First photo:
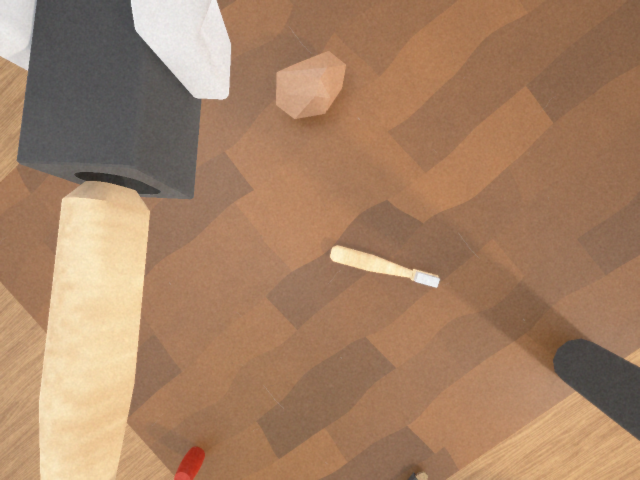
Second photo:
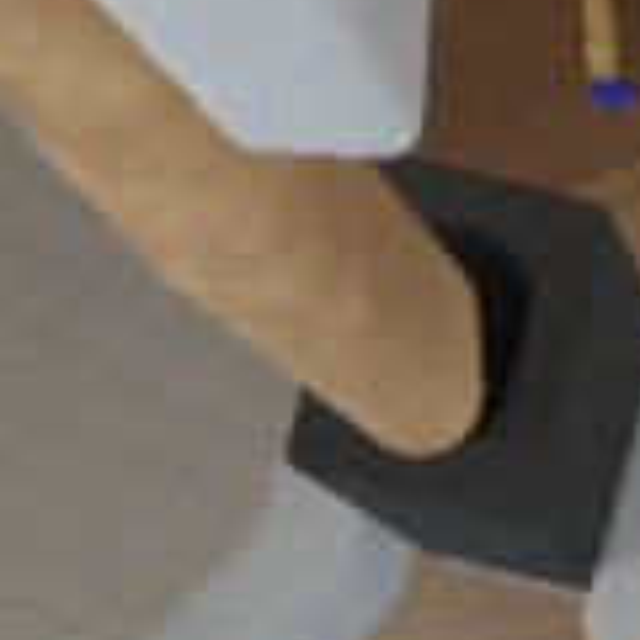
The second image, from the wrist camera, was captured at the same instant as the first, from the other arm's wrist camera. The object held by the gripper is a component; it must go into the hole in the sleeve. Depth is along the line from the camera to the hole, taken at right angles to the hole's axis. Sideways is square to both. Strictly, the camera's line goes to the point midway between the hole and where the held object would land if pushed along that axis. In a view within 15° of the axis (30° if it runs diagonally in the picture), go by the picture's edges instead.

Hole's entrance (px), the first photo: (121, 184)
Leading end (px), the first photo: (111, 187)
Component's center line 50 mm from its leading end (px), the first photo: (86, 435)
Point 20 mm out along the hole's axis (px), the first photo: (112, 275)
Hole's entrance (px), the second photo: (446, 335)
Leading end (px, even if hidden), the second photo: (431, 367)
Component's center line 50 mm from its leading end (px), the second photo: (146, 91)
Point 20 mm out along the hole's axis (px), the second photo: (363, 247)
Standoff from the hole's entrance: 1 mm
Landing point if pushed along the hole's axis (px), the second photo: (436, 372)
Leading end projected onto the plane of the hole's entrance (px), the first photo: (112, 180)
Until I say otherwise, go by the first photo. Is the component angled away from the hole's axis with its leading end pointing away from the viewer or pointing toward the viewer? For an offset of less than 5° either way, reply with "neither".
neither
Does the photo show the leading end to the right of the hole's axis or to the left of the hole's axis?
Left
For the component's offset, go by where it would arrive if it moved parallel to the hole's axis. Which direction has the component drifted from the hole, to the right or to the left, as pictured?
It has drifted to the left.
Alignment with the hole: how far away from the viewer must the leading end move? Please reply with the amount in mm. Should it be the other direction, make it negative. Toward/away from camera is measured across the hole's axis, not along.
+3
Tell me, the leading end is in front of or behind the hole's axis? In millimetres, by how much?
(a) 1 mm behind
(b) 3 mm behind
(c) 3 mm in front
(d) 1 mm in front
c
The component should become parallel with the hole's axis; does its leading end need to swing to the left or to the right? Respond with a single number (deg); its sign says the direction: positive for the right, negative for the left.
0
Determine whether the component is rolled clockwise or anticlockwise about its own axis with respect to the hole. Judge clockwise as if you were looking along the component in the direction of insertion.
Anticlockwise
